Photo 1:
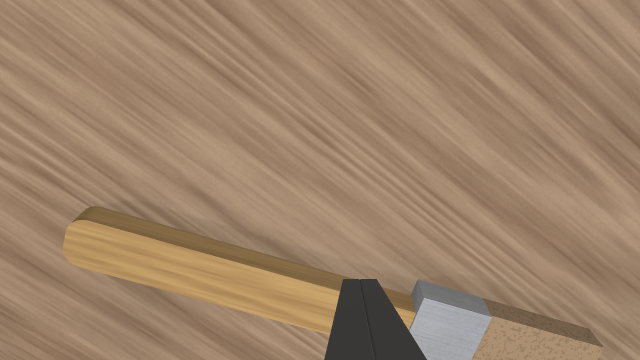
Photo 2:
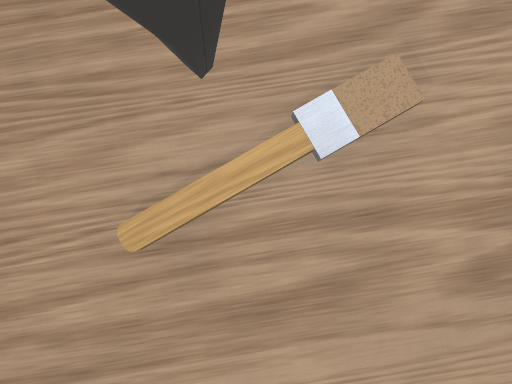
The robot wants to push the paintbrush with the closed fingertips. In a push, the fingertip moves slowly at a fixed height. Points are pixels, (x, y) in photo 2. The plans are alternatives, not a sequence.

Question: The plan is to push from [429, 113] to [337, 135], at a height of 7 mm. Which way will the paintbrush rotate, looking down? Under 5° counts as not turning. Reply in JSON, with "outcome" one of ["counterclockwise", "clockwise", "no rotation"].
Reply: {"outcome": "counterclockwise"}

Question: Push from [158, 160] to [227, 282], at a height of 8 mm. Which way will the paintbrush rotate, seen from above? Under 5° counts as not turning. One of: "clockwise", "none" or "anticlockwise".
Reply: anticlockwise

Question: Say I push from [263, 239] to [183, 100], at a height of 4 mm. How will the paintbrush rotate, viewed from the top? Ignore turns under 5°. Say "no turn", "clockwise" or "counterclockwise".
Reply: clockwise

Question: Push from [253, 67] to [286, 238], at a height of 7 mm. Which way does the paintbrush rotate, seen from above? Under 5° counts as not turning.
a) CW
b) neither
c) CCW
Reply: c

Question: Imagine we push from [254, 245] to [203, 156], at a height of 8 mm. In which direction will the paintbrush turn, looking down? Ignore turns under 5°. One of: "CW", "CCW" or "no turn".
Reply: CW

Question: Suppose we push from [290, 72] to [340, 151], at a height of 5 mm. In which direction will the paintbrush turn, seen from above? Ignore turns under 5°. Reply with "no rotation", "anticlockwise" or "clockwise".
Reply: clockwise

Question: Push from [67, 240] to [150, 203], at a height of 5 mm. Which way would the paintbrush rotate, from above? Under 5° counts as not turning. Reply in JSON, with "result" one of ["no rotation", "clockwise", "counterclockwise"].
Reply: {"result": "no rotation"}

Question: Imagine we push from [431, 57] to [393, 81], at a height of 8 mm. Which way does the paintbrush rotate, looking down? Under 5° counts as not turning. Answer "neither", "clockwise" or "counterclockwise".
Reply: neither

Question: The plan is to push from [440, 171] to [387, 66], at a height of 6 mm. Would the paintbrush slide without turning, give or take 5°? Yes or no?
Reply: No

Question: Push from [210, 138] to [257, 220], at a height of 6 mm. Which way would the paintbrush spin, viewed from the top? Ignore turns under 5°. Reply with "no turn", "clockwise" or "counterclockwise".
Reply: counterclockwise
